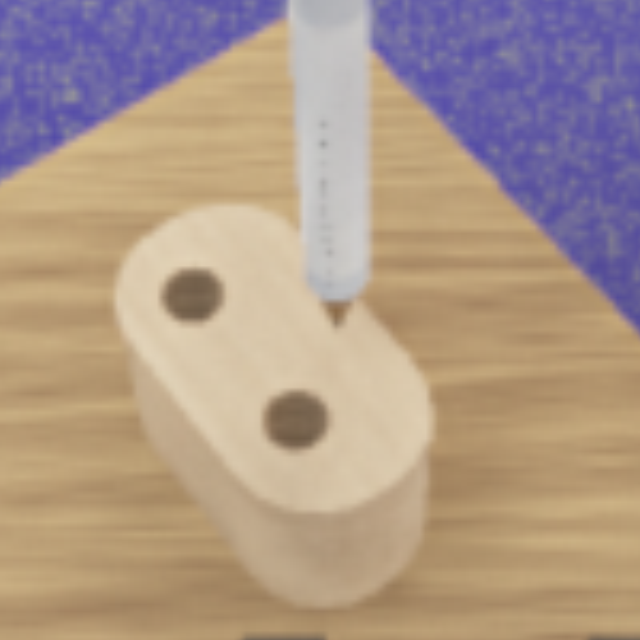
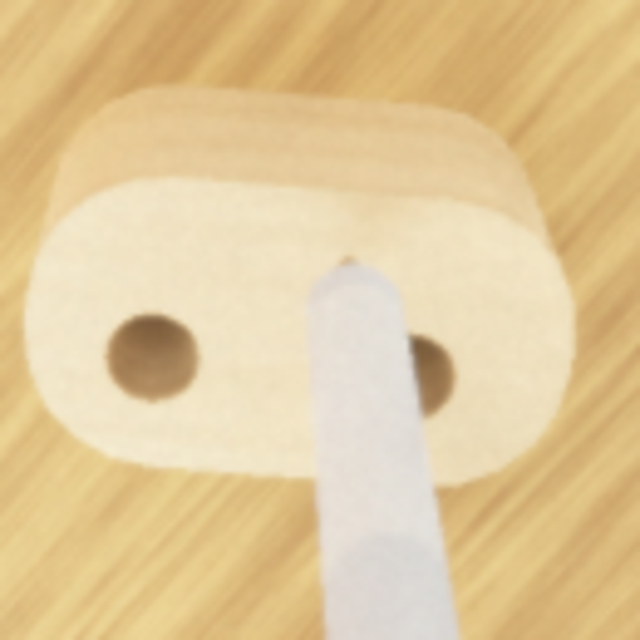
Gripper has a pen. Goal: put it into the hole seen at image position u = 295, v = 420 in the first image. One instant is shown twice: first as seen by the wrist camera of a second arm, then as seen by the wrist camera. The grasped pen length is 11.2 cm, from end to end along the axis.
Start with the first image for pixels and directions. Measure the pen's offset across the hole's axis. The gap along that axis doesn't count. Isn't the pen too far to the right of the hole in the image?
Yes
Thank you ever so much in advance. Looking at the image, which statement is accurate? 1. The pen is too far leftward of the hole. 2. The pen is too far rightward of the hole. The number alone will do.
2
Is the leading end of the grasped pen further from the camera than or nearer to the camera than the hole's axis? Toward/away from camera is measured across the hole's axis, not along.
Further
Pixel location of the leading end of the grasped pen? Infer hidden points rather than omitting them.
(337, 326)
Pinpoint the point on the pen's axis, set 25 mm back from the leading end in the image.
(334, 214)
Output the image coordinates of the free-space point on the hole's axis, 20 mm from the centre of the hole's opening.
(289, 338)
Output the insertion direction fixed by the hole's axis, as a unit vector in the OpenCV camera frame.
[0.02, 0.48, 0.88]
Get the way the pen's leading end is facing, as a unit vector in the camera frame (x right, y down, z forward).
[0.02, 0.48, 0.88]
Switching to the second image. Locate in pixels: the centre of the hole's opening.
(408, 378)
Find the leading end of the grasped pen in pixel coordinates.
(347, 259)
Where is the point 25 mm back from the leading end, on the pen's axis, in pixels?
(360, 367)
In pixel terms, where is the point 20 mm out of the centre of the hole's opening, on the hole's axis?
(424, 471)
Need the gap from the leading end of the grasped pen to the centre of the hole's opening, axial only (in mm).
2.3
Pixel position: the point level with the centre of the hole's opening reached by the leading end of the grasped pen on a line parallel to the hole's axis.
(346, 250)
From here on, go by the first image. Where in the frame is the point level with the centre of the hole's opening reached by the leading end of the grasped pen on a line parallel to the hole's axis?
(338, 335)
